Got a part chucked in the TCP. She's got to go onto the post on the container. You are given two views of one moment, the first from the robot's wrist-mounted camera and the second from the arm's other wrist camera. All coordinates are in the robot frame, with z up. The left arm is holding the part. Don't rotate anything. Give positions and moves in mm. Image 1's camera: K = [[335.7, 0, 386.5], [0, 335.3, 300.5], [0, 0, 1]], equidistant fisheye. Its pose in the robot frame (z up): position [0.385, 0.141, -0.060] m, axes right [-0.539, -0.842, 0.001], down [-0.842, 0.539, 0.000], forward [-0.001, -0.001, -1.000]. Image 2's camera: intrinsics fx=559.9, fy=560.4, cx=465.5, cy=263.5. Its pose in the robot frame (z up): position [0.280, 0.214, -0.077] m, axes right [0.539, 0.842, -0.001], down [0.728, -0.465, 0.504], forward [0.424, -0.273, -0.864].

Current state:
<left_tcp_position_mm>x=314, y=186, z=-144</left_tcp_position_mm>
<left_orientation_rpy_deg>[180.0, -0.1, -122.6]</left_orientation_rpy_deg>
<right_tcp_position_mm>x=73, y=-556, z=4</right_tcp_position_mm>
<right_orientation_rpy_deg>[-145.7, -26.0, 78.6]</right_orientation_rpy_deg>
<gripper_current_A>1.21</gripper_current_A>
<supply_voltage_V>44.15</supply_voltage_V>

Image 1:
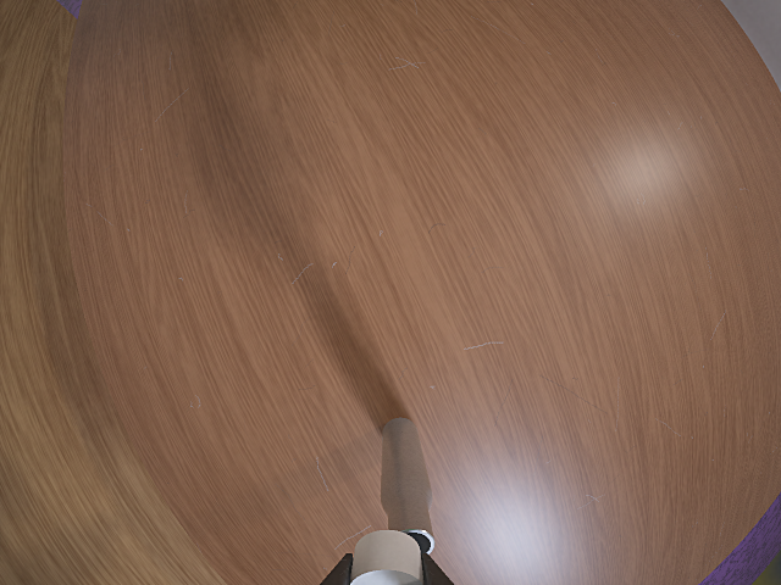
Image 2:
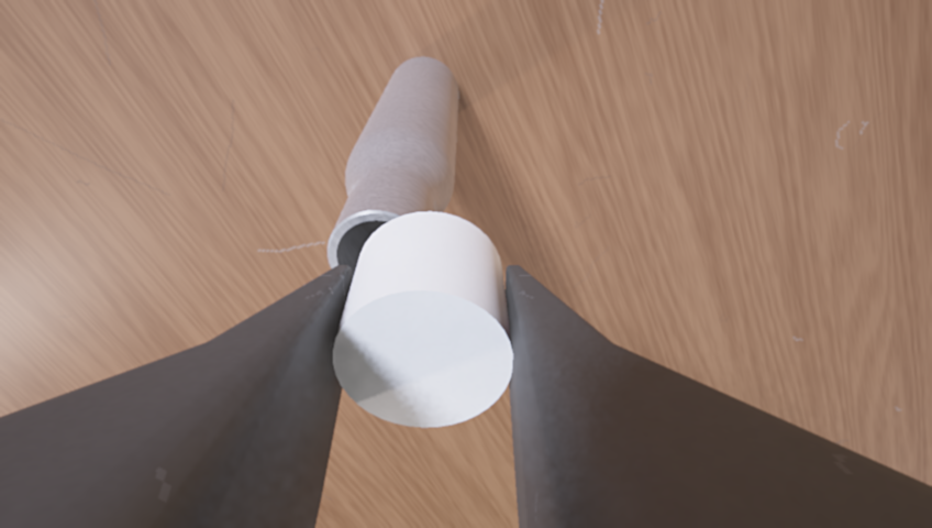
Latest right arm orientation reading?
[-145.7, -26.0, 78.6]

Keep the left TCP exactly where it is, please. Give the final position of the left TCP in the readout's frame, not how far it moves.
x=314, y=186, z=-144

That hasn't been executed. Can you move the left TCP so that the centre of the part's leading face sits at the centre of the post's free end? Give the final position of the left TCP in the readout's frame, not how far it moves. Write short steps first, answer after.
Now at x=314, y=186, z=-144
Move by x=-5, y=-7, z=-4
x: 314 - 5 = 309
y: 186 - 7 = 179
z: -144 - 4 = -148
Answer: x=309, y=179, z=-148
